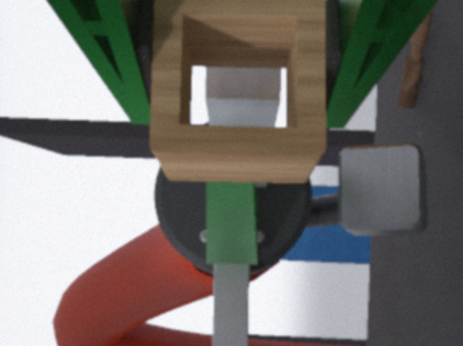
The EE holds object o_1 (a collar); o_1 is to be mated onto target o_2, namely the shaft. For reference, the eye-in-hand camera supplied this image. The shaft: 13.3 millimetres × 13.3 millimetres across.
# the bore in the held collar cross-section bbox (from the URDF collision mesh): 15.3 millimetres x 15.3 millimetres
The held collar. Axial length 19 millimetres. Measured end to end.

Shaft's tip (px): (243, 62)
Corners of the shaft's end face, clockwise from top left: (206, 26), (281, 28), (280, 100), (204, 98)
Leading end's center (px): (238, 112)
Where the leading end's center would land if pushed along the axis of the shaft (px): (238, 126)
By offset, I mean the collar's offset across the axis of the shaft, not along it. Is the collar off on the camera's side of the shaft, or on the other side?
the camera's side
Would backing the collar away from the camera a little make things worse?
No
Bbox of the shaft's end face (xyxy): [204, 26, 281, 100]
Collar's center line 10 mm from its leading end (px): (239, 92)
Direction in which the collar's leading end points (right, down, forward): [-0.03, 0.14, 0.99]
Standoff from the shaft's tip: 7.9 mm
